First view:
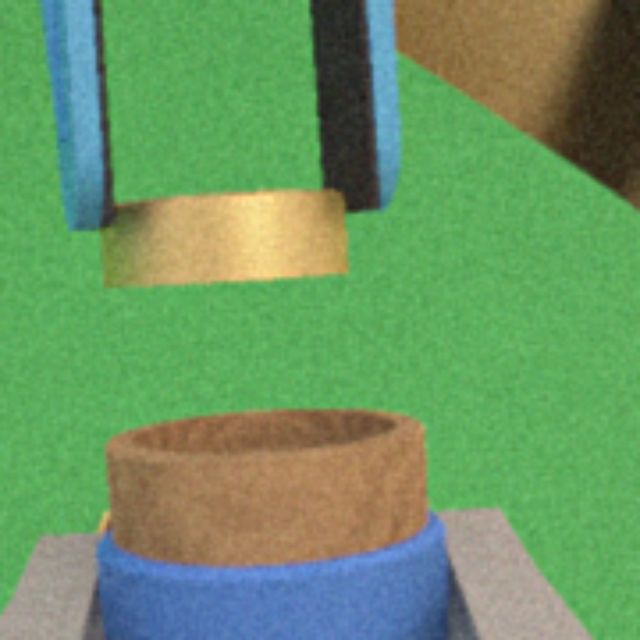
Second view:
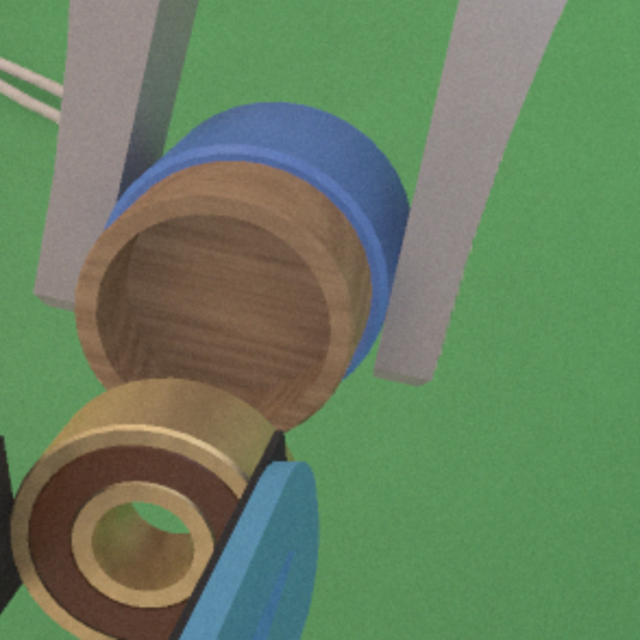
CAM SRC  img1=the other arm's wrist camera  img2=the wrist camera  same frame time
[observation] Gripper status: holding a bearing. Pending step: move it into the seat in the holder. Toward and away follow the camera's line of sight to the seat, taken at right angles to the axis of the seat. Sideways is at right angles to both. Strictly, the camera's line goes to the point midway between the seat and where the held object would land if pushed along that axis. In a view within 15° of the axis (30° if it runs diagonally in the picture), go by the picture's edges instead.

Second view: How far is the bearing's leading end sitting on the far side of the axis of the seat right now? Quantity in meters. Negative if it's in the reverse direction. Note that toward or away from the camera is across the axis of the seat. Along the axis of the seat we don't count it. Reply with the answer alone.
0.0077

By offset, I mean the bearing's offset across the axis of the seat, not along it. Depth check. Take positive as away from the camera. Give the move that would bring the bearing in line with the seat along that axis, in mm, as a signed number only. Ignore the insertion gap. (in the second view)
-7.7

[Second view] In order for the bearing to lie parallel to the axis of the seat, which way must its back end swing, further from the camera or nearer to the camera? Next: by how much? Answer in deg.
0 degrees
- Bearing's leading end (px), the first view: (225, 279)
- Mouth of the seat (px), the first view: (264, 430)
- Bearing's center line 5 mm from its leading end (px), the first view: (222, 224)
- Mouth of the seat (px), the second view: (213, 323)
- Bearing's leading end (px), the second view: (176, 491)
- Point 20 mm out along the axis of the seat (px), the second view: (128, 442)
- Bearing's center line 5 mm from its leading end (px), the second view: (154, 528)
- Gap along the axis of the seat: 0.0129 m
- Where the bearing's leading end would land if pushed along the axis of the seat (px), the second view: (225, 411)
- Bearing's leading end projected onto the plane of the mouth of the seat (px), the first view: (235, 417)
